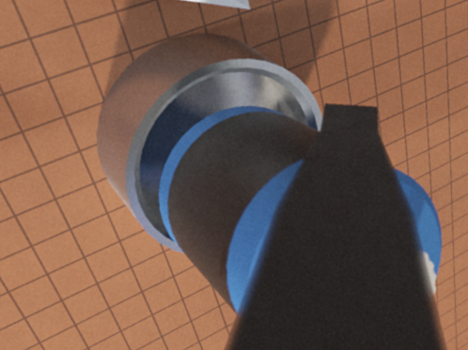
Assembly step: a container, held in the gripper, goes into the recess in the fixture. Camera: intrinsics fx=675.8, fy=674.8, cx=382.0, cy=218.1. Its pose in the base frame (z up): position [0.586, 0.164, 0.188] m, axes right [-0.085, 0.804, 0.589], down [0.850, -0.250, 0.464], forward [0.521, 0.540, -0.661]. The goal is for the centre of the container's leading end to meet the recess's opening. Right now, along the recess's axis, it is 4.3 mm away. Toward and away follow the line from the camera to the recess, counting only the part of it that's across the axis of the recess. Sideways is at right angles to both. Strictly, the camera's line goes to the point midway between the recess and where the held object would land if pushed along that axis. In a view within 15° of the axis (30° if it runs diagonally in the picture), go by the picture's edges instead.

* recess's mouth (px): (234, 163)
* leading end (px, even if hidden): (242, 187)
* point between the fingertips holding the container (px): (344, 230)
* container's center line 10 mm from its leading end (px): (255, 198)
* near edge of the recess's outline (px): (173, 105)
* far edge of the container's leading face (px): (290, 231)
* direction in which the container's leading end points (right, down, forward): [-0.54, -0.33, 0.77]
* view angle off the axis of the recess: 36 degrees
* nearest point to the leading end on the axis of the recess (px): (240, 169)
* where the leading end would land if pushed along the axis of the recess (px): (235, 181)
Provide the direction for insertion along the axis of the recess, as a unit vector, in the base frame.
[0.00, 0.00, -1.00]
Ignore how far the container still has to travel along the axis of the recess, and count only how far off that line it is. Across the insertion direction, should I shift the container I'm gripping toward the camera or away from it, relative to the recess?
I should shift it toward the camera.
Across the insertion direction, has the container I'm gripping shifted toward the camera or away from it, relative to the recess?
It has shifted away from the camera.
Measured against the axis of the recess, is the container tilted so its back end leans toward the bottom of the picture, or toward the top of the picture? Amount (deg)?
3 degrees up
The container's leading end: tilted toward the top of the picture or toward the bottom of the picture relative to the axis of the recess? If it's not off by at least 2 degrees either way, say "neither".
down
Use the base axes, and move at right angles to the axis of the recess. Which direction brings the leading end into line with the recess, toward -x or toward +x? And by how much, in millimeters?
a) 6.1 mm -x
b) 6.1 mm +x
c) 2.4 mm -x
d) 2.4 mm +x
a
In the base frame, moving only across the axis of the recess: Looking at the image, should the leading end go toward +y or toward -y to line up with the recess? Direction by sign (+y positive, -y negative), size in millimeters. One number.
-0.4
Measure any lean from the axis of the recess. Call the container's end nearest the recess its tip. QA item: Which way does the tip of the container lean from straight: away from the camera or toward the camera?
The tip leans 10° away from the camera.
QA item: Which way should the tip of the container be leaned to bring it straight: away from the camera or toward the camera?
The tip should be leaned 10° toward the camera.
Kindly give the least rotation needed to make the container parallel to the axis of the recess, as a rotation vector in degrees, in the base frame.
[-4, 10, 0]
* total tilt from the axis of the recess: 10 degrees
